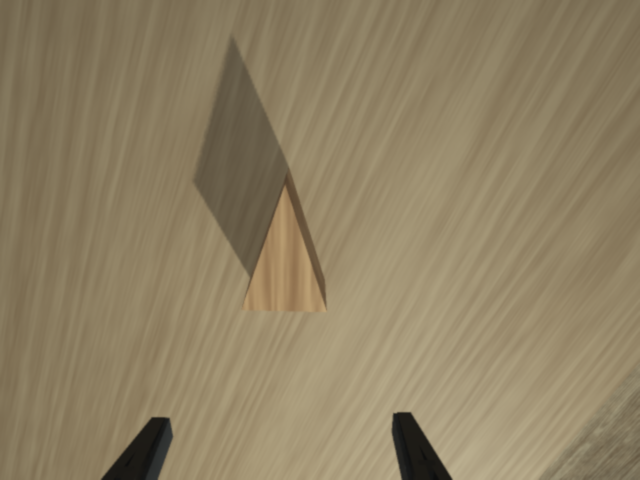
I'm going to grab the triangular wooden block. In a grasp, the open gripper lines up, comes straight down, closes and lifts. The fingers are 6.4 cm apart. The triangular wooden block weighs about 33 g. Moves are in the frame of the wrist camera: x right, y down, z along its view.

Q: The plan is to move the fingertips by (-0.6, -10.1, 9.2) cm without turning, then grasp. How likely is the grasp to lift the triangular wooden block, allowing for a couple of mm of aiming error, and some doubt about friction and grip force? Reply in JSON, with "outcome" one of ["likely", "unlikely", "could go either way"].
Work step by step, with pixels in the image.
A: Open fingertips: (224, 146) and (350, 145)
Their height above the table: 0.9 cm
Way in: clear.
Between the pads: nothing. They close 0.9 cm to the side of it.
Answer: {"outcome": "unlikely"}

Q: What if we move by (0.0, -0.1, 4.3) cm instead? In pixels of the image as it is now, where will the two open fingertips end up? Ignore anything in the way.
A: (209, 376) and (373, 373)

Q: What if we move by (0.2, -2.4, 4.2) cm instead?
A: (213, 317) and (378, 314)

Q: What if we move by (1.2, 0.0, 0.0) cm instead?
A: (214, 426) and (434, 422)

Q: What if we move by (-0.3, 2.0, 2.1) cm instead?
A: (183, 458) and (372, 454)

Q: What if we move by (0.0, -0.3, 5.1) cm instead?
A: (214, 365) and (371, 362)

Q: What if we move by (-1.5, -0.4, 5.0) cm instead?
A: (178, 362) and (335, 359)

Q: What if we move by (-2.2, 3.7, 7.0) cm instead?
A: (177, 440) and (318, 437)

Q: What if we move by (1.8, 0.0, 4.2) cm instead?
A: (256, 379) and (420, 376)
